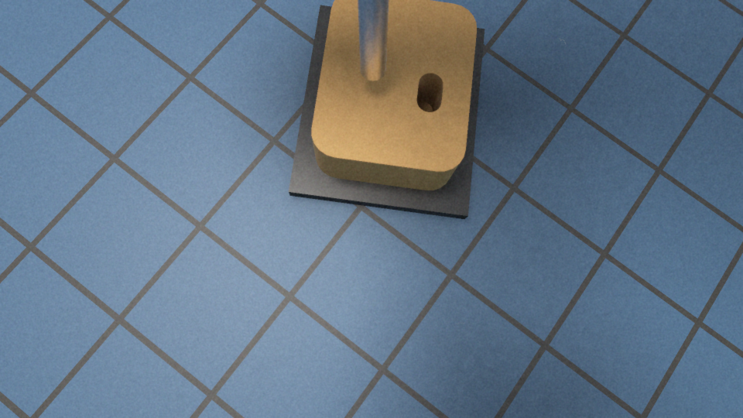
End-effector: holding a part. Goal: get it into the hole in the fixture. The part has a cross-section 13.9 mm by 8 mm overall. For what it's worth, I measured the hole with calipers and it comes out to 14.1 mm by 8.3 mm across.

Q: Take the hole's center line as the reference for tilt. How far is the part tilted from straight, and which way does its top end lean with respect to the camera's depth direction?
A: 8 degrees, top end away from the camera
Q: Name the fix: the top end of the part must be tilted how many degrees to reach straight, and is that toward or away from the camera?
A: 8 degrees toward the camera
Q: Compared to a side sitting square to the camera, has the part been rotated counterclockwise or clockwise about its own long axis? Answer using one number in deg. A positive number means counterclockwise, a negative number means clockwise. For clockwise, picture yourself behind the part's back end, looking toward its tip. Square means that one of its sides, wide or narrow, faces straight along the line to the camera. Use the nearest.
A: -1
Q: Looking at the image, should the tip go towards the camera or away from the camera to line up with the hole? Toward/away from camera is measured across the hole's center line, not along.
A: towards
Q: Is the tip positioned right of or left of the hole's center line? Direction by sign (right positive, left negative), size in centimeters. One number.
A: -2.0
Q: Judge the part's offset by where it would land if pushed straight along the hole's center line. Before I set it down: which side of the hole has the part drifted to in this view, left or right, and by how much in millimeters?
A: Left, 20 millimeters
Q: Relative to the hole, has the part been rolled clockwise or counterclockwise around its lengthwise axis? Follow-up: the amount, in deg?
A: counterclockwise, 6°
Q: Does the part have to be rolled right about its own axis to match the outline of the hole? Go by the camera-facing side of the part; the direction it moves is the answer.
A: no
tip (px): [373, 62]
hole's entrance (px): [430, 92]
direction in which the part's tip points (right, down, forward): [-0.02, 0.36, 0.93]
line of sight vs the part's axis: 36°
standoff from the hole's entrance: 1.1 cm
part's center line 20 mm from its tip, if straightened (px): [376, 27]
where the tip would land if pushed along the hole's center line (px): [371, 77]
